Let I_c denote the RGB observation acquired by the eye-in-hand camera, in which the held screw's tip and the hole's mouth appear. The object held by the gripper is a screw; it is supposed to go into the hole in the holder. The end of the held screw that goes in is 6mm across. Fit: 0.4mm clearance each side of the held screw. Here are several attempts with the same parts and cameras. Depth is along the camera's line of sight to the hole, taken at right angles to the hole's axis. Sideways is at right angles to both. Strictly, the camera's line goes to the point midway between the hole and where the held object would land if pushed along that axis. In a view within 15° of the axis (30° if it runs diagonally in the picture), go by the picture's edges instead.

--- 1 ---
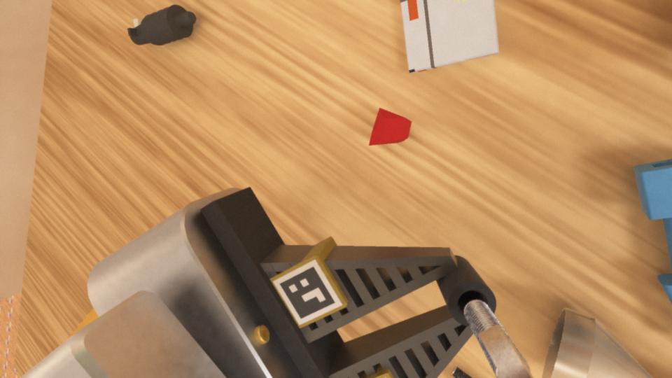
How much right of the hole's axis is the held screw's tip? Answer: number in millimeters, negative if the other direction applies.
0
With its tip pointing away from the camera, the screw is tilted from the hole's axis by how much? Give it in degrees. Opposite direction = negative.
0
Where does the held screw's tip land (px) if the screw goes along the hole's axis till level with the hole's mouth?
(472, 304)
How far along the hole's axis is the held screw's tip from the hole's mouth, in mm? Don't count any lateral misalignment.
4 mm

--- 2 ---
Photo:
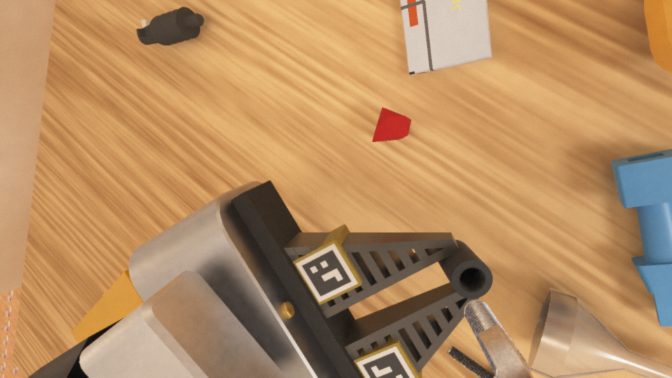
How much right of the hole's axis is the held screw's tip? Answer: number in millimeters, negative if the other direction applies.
-4
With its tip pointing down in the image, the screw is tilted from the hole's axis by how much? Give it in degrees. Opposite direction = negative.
1
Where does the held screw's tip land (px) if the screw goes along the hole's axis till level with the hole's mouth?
(456, 280)
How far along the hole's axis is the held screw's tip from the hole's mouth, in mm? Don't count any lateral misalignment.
21 mm

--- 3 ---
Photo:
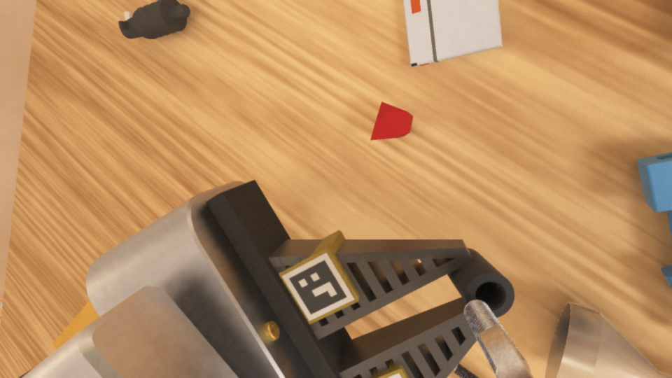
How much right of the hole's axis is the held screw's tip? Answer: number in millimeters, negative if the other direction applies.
-4
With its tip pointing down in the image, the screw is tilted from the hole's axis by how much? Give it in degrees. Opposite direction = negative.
0
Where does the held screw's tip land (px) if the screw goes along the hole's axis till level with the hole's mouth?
(473, 306)
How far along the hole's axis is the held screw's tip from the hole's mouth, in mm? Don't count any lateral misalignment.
3 mm

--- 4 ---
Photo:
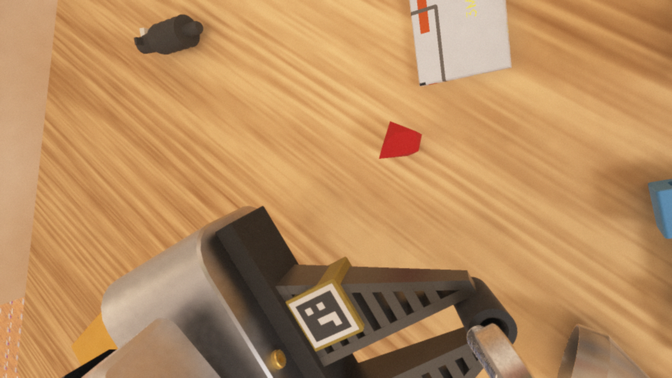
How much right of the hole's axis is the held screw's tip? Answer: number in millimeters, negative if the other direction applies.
-4
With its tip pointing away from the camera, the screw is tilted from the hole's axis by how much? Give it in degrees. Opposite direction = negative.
10
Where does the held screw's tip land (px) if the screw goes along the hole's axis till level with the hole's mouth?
(475, 332)
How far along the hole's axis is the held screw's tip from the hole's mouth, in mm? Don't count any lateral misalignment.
3 mm
